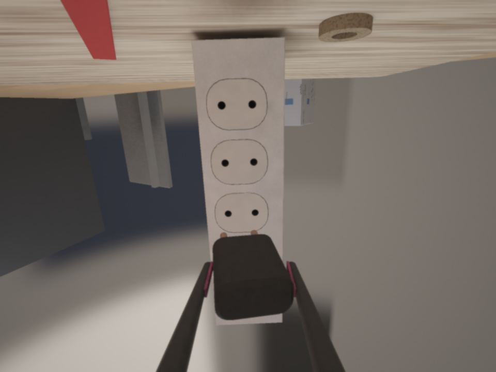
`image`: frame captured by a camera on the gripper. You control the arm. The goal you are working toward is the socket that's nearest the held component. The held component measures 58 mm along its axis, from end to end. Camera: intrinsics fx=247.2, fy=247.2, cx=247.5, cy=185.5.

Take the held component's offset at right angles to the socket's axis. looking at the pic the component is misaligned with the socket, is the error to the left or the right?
to the left

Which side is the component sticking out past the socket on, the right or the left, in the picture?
left

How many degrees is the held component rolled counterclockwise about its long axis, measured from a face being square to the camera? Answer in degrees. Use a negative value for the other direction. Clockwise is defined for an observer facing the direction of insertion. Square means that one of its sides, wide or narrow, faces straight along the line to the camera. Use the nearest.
-12

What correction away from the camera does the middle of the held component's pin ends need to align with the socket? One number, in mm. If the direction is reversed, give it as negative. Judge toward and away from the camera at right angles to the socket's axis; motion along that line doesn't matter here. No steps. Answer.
-4.4

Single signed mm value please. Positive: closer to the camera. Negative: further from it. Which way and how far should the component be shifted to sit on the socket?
4.4

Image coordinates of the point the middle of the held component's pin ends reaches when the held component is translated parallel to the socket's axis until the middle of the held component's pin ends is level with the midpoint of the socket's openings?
(239,218)

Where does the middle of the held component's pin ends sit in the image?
(238,233)

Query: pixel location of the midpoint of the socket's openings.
(241,213)

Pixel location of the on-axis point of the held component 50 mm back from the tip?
(252,288)

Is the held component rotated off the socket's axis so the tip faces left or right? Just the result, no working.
Left

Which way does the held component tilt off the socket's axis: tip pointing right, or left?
Left

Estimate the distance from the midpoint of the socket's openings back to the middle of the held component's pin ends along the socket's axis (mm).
22.1 mm
